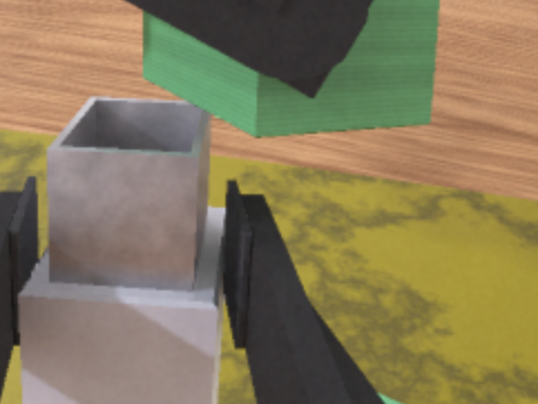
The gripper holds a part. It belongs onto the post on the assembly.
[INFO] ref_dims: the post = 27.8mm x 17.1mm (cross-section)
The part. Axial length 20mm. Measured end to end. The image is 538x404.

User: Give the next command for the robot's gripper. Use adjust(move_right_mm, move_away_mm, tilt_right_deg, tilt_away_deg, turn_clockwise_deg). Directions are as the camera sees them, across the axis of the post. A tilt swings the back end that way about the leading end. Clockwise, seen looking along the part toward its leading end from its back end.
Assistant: adjust(-17.0, -0.3, 1, 0, 27)

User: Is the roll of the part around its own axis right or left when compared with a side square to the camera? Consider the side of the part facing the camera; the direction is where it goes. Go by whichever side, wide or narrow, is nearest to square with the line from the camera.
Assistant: Right
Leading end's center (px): (275, 99)
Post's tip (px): (138, 123)
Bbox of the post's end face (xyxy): [46, 96, 212, 157]
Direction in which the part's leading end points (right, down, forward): [0.00, 0.94, 0.34]
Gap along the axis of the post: 3.7 mm
